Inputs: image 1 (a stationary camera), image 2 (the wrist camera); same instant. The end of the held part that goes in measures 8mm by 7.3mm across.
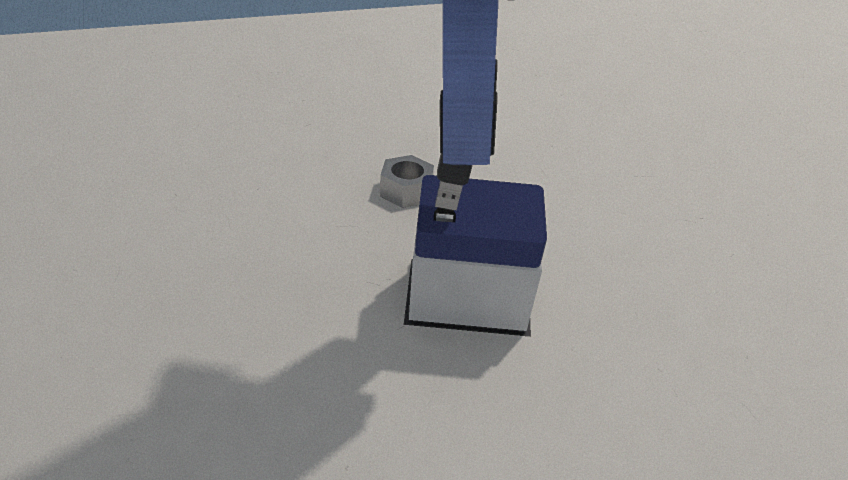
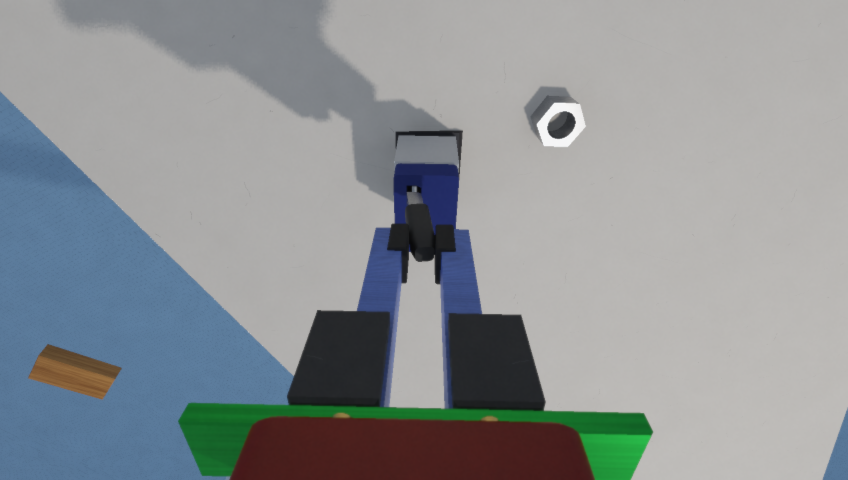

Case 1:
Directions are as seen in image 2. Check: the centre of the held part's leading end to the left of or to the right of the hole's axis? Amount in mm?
0 mm
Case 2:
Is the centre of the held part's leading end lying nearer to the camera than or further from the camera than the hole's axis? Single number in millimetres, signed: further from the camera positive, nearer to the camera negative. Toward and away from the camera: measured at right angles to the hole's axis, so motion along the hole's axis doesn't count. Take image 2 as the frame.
0
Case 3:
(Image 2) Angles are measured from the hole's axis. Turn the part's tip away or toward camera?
away
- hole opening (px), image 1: (444, 214)
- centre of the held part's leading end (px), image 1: (445, 203)
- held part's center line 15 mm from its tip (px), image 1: (454, 169)
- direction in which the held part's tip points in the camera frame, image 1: [-0.18, 0.78, 0.60]
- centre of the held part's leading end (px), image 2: (413, 198)
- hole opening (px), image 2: (414, 192)
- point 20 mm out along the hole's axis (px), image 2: (412, 213)
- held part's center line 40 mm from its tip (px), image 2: (424, 252)
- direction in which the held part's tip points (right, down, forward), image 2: [-0.13, -0.66, 0.74]
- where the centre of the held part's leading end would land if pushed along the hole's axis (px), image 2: (414, 192)
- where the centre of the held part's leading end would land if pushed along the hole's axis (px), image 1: (444, 214)
